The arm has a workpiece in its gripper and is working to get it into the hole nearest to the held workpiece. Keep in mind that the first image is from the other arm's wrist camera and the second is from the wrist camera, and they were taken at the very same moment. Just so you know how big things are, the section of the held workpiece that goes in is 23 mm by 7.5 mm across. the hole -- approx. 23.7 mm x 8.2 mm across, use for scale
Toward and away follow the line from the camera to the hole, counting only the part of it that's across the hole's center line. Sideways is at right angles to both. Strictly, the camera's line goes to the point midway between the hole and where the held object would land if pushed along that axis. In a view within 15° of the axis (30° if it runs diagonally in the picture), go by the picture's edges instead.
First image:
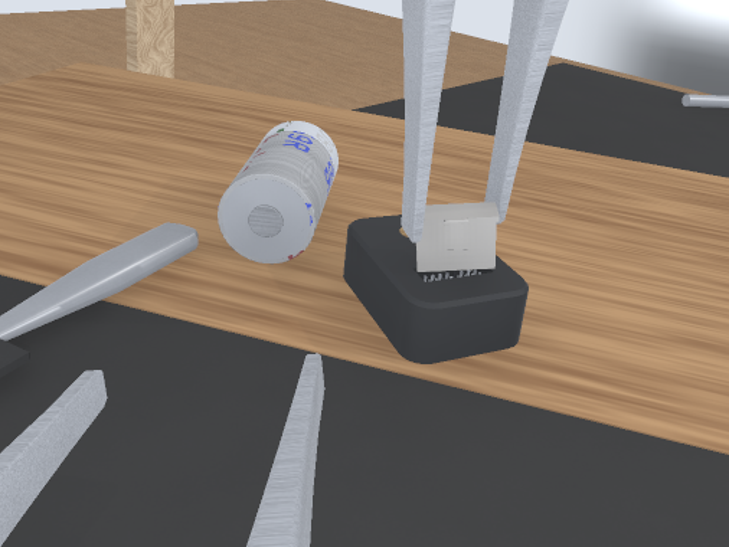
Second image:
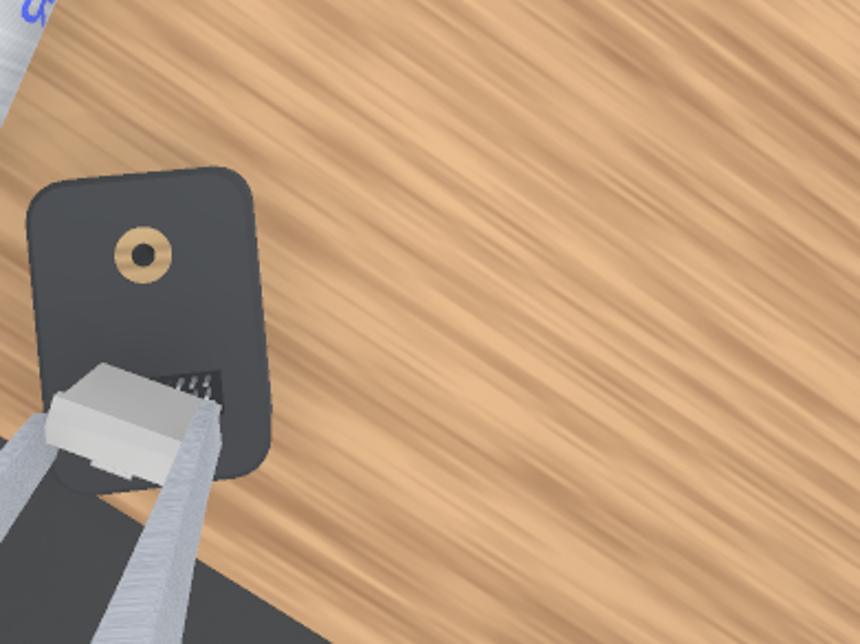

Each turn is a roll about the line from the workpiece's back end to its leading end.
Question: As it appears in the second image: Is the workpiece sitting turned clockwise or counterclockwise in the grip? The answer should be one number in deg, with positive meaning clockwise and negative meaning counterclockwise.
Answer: 23
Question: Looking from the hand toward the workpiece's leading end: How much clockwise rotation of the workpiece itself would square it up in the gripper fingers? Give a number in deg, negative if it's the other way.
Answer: -23
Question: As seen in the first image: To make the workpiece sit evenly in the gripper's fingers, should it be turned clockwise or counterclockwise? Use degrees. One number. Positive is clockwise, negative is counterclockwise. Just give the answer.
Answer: -23
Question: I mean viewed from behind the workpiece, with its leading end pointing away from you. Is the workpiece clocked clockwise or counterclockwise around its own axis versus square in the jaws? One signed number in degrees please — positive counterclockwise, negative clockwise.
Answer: -23
